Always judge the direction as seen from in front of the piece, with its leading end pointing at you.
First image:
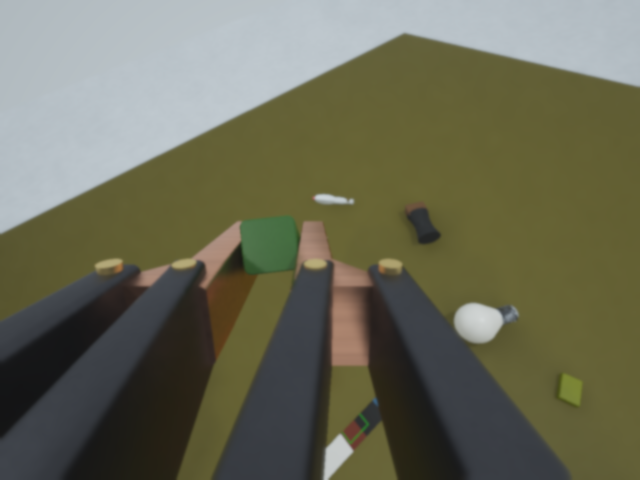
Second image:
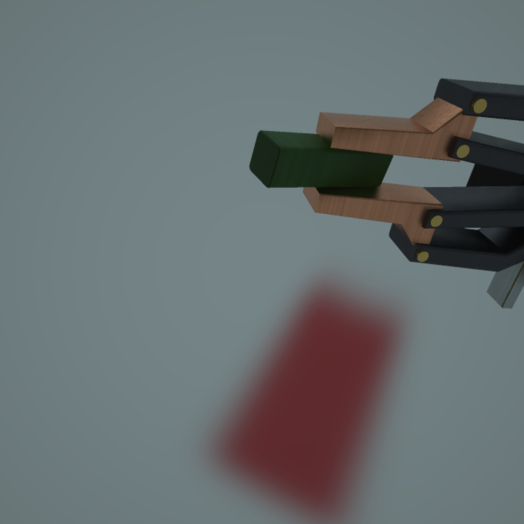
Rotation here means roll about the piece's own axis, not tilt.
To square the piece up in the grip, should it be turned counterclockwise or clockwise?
Counterclockwise
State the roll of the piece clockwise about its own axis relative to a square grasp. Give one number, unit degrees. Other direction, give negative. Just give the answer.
+7
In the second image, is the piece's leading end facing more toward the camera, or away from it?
Toward
